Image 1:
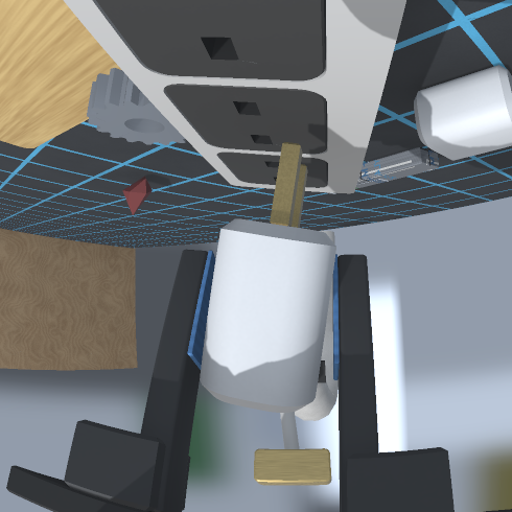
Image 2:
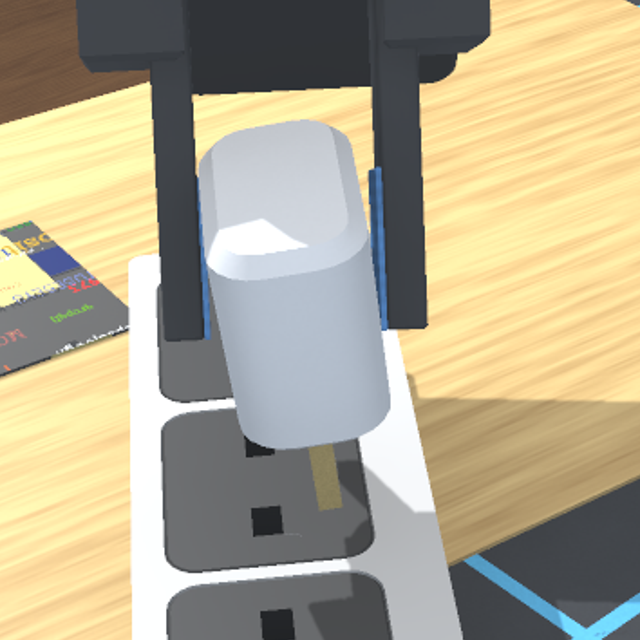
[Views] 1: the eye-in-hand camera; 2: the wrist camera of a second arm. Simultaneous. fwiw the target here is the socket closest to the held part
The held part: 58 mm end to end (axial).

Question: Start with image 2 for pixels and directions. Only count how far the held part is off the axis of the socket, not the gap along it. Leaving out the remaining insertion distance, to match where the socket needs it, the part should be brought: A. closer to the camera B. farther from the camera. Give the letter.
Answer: B
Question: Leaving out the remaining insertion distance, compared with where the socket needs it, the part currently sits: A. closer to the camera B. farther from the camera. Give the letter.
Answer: A
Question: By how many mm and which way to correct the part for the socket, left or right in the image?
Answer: 11.1 mm left
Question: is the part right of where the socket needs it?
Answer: yes
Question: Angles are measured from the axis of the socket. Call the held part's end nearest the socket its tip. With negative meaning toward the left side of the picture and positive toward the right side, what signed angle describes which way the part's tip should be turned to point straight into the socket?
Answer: -4.0°
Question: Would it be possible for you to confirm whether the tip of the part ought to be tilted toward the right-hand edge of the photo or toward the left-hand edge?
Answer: It ought to be tilted toward the left-hand edge.
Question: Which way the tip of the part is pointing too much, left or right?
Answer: It points too much to the right.
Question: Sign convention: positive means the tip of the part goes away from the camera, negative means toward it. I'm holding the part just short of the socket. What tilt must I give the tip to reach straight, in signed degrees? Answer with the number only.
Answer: -3.3
